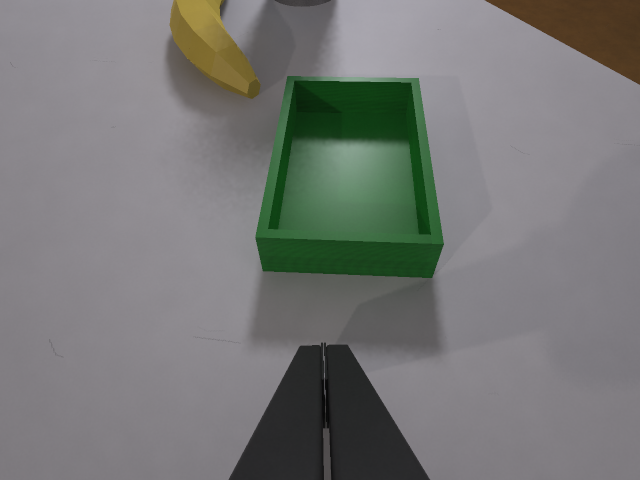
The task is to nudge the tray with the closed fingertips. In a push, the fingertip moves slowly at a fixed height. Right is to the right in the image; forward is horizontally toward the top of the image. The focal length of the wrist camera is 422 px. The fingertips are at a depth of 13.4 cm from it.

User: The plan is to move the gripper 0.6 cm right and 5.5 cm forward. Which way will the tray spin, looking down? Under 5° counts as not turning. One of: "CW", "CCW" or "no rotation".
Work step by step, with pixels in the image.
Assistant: The push goes from (324, 363) to (338, 229).
In the image, it goes mostly up.
The center of mass is at (349, 169).
The push's line passes through the center of mass.
Pushing up, through the center of mass, slides it with almost no turn.
Answer: no rotation

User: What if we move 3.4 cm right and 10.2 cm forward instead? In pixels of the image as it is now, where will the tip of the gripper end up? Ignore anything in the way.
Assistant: (395, 151)

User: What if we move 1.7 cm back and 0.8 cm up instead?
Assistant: (324, 411)

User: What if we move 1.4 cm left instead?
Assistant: (280, 364)
